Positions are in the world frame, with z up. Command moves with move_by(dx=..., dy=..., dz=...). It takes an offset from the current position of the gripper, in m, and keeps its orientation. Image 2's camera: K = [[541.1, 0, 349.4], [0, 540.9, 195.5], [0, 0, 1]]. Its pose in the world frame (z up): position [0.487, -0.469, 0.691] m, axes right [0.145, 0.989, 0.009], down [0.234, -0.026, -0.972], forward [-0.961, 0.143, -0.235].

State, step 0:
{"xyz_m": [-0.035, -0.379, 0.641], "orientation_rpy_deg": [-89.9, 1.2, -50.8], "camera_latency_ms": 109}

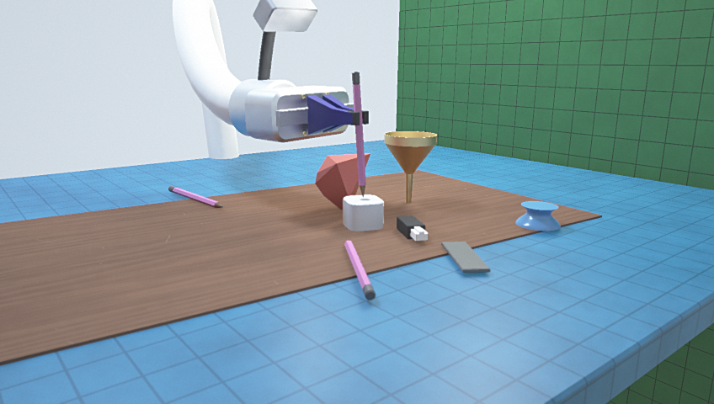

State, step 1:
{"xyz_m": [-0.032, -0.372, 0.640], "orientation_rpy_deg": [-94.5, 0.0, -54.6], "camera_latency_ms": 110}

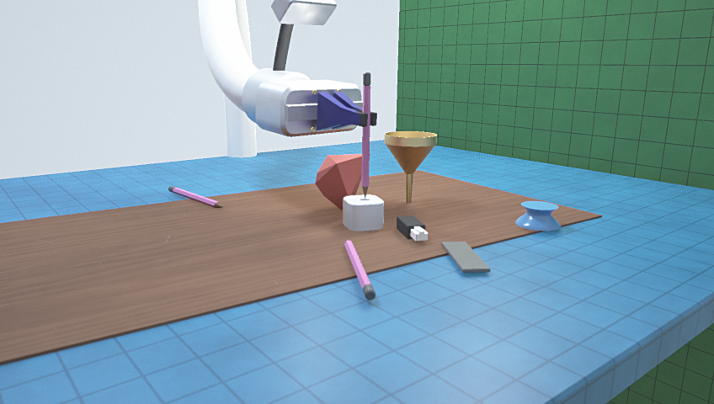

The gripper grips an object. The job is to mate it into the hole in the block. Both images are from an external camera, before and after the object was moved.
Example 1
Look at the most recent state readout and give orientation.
[-94.5, 0.0, -54.6]

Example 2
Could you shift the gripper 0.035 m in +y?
move_by(dx=0.000, dy=0.035, dz=0.000)

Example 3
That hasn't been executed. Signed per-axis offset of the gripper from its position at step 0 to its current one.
[0.003, 0.007, -0.001]
